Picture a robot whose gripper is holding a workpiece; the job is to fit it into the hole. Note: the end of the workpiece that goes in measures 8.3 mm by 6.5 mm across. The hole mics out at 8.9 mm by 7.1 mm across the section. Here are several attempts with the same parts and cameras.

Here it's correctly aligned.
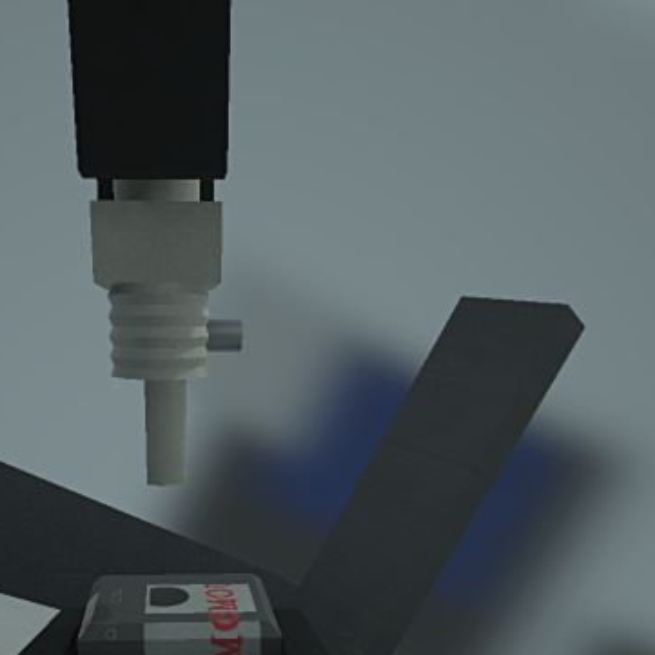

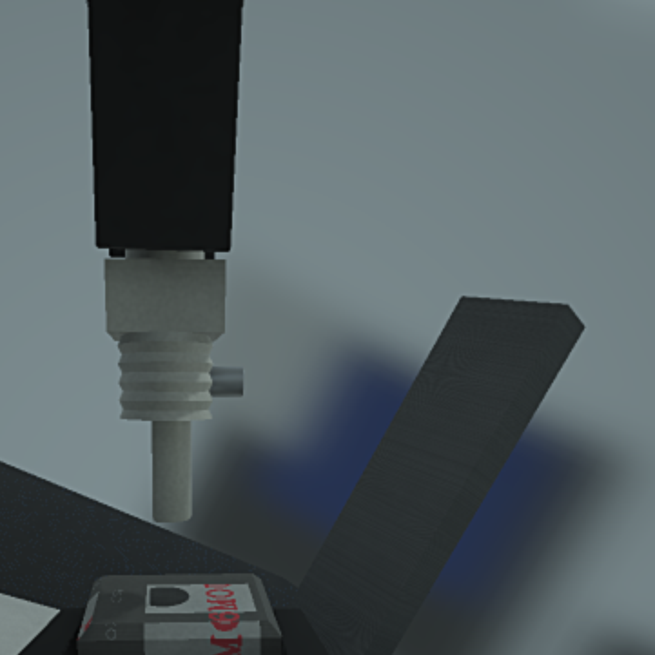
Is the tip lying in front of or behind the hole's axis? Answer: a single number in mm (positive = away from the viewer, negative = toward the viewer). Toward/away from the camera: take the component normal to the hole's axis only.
+2

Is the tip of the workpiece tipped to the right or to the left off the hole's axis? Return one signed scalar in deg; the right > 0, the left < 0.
0

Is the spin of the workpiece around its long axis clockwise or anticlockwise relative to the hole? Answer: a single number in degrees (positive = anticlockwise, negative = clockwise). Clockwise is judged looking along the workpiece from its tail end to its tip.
+1

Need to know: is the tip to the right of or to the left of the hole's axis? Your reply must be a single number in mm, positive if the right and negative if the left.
+1

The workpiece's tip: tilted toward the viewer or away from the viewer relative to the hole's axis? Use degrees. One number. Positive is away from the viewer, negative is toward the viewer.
-5
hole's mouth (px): x=164, y=596
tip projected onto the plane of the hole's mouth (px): x=168, y=591

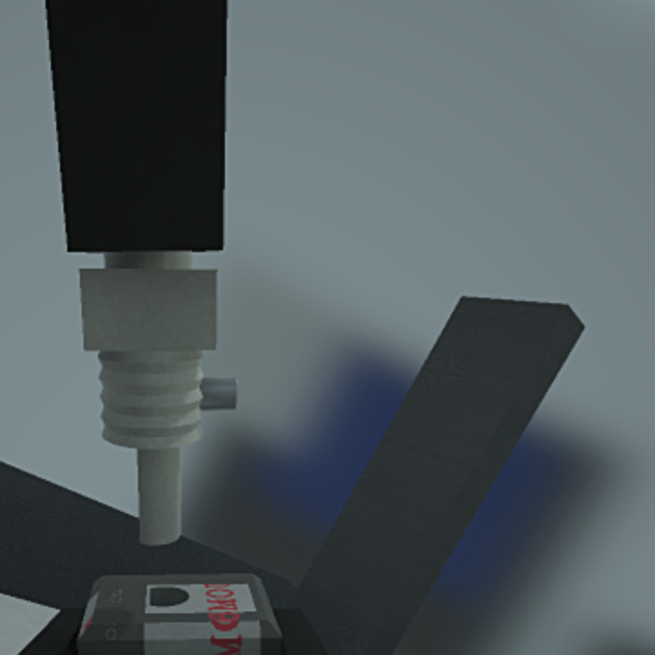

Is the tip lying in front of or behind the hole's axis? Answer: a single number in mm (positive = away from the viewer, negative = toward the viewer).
-5

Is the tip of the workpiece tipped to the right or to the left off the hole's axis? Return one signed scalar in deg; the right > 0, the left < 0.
0

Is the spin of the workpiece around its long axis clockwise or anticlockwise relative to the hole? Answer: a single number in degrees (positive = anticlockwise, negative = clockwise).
+1

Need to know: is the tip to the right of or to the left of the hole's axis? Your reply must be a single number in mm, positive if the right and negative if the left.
-1

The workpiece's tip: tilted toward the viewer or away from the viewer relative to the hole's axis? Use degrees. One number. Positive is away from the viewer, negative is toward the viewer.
+2
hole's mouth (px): x=164, y=596
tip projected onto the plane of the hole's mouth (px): x=156, y=607
